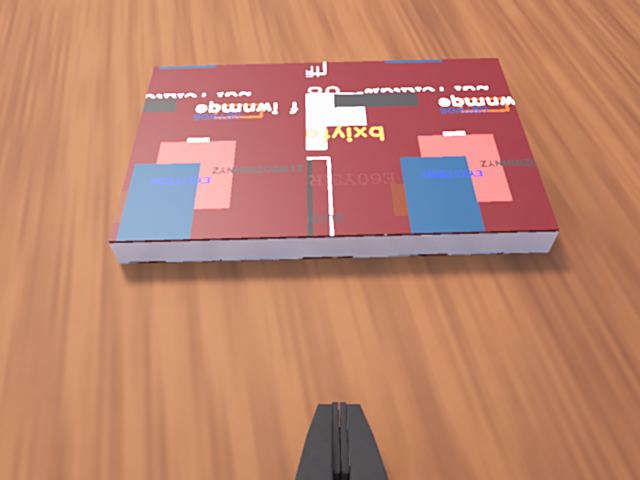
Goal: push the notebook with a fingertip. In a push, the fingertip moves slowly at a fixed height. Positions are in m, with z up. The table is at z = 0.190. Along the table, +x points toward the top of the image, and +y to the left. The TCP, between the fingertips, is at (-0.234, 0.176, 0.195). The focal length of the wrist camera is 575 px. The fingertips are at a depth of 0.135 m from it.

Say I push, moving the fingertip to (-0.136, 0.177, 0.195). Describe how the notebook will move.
It slides along with almost no turn.
